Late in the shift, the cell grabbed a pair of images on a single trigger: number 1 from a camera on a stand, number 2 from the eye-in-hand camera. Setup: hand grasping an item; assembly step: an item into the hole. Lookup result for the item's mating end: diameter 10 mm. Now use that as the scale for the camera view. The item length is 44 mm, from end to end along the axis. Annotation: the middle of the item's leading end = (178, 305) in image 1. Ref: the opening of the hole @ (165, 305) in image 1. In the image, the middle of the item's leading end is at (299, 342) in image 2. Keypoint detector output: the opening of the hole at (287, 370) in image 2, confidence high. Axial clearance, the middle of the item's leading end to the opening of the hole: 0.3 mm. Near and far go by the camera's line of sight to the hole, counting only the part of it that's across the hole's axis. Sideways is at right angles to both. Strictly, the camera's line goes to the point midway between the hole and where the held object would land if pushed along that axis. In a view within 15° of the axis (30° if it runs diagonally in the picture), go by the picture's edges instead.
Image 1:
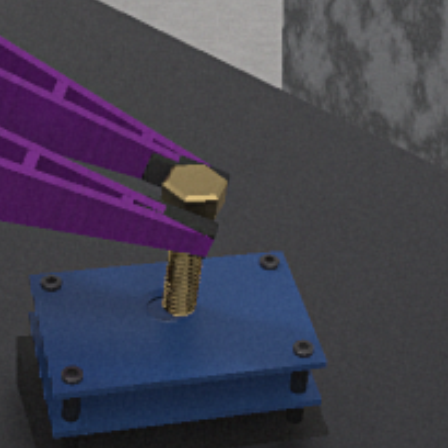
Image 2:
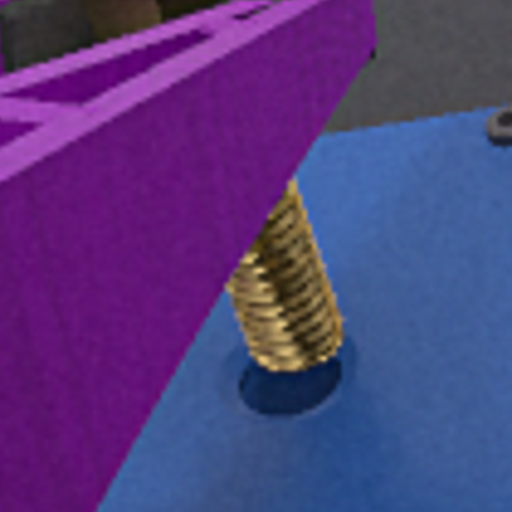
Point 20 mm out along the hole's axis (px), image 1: (169, 249)
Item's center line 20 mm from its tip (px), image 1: (186, 250)
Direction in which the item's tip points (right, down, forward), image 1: [-0.16, 0.82, 0.55]
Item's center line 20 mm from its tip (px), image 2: (239, 174)
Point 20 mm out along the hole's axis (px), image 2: (222, 207)
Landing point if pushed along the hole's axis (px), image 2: (300, 344)
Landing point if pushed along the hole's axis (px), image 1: (178, 306)
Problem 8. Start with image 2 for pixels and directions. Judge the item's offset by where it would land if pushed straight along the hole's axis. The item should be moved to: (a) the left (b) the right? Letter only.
a
